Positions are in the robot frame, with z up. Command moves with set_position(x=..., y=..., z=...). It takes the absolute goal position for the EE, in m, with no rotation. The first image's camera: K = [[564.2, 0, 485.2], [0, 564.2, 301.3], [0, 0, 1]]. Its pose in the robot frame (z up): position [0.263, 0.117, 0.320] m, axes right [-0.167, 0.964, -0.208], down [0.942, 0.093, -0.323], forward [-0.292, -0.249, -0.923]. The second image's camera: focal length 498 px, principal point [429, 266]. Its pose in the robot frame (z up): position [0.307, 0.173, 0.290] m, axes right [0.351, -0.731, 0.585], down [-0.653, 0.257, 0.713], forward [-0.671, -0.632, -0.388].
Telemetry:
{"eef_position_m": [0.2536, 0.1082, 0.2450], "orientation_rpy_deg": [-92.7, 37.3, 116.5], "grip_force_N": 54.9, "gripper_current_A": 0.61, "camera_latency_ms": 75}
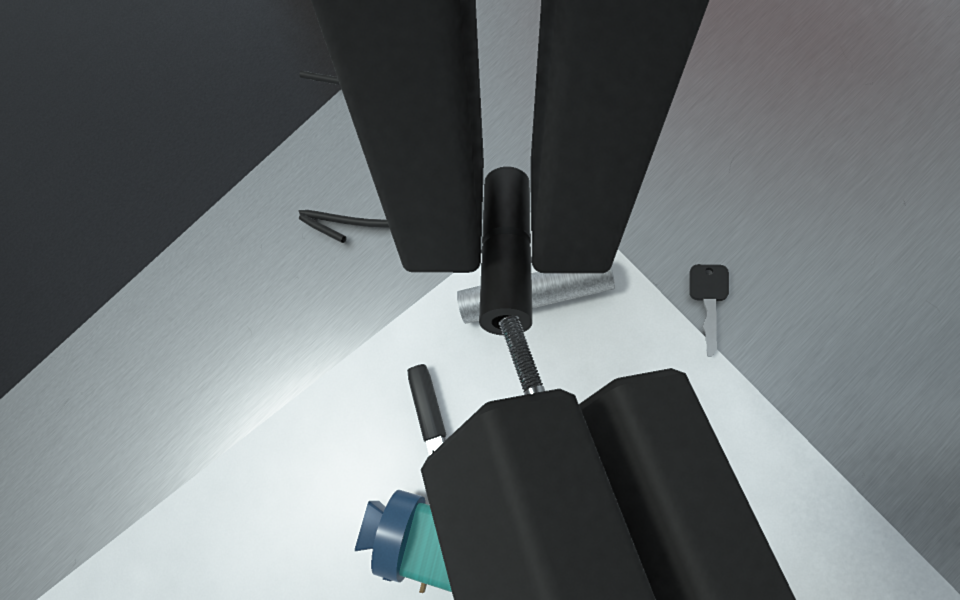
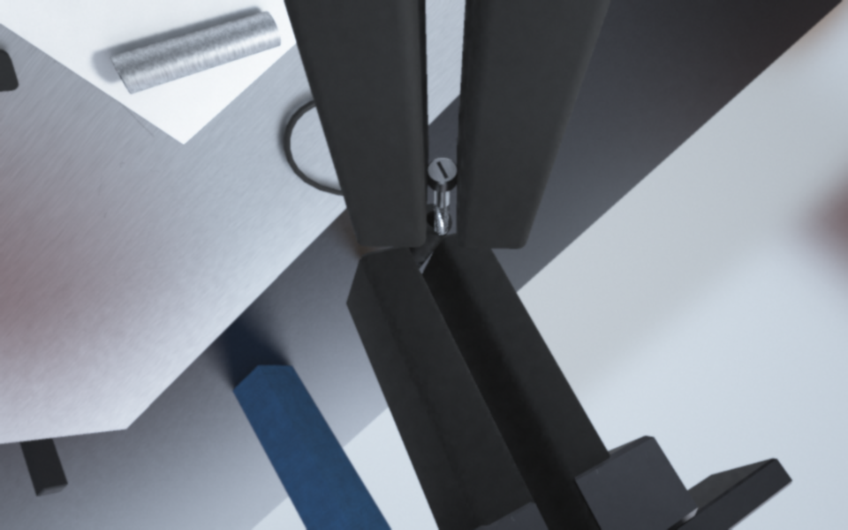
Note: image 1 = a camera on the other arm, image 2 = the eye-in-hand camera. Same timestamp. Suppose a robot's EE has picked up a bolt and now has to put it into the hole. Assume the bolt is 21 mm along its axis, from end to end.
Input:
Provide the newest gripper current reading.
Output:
0.61 A
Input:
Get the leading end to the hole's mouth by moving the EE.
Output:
set_position(x=0.2531, y=0.1071, z=0.2417)
